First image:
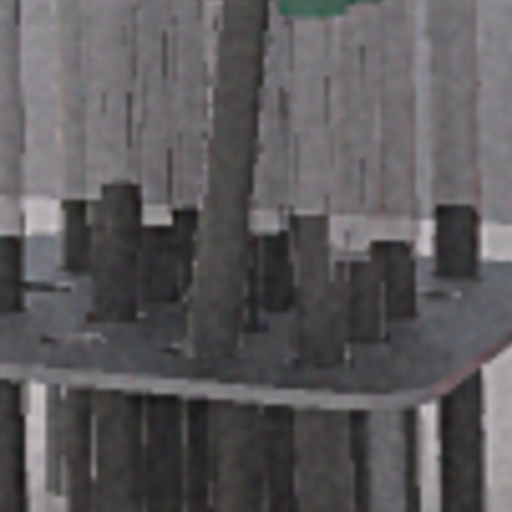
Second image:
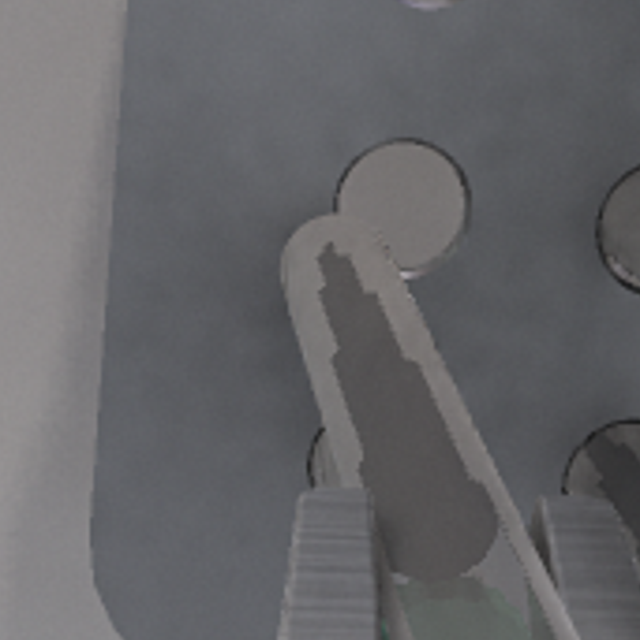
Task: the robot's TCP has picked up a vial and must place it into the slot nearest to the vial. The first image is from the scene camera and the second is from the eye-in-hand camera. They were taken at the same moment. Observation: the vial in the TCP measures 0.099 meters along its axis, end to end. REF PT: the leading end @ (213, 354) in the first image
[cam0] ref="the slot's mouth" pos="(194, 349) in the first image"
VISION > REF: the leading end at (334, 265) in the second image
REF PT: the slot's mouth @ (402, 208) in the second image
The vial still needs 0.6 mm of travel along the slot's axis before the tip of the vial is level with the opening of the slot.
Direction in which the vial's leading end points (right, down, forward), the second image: [-0.02, -0.41, 0.91]
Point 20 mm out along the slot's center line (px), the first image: (191, 212)
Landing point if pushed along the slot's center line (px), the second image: (333, 264)
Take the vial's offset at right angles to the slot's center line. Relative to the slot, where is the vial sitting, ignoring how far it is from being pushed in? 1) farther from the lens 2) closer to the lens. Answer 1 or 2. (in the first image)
2
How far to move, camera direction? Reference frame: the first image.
5.7 mm away from the camera.
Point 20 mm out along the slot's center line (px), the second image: (428, 244)
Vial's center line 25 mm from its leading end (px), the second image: (372, 362)
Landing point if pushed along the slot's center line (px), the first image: (213, 357)
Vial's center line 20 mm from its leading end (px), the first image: (226, 215)
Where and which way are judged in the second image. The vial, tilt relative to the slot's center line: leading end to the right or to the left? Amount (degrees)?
2° left
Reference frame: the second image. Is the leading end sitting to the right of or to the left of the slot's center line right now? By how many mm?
4.8 mm left
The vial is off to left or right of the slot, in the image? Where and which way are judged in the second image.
Left
